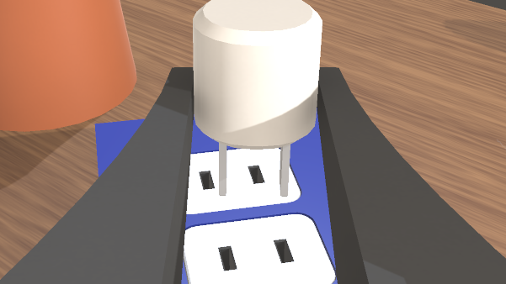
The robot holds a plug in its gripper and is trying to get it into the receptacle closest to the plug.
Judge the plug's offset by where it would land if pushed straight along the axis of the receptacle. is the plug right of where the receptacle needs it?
no

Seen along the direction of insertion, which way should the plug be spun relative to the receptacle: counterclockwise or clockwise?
It should be spun counterclockwise.

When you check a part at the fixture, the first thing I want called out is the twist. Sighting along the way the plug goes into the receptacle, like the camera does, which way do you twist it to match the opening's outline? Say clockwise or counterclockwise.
counterclockwise

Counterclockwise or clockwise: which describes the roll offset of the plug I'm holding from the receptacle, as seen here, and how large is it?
Clockwise, 11°.
